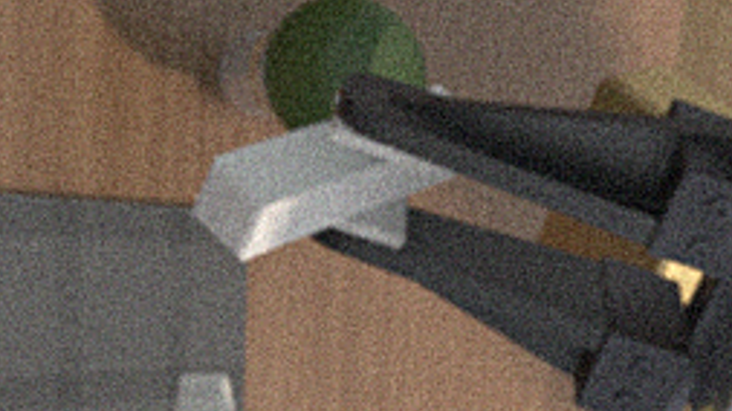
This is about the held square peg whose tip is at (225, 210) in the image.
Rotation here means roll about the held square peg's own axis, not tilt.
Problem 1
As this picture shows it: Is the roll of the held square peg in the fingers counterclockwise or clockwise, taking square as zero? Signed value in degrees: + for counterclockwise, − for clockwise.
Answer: -9.0
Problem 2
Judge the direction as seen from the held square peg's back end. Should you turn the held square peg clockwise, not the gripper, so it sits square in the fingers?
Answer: Yes
